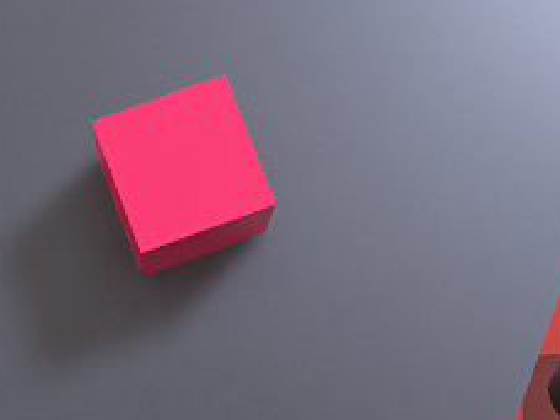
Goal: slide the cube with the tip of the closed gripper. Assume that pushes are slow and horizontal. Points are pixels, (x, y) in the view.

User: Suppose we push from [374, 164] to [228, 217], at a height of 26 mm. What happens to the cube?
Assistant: It slides, and turns clockwise by about 35° (seen from above).
